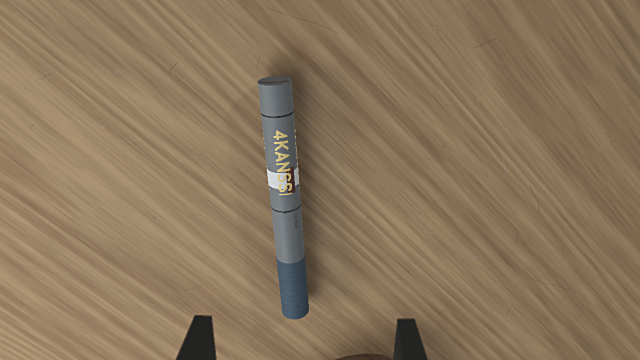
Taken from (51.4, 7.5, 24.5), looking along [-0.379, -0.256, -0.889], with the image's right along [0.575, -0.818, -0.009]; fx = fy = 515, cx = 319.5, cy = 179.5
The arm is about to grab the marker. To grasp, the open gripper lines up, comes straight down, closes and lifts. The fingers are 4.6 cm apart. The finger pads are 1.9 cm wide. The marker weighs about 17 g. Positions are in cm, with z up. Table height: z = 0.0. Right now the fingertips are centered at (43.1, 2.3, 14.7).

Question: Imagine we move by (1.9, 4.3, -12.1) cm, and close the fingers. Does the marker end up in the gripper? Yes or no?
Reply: No

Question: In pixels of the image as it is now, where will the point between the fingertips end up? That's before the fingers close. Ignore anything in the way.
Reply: (256, 65)
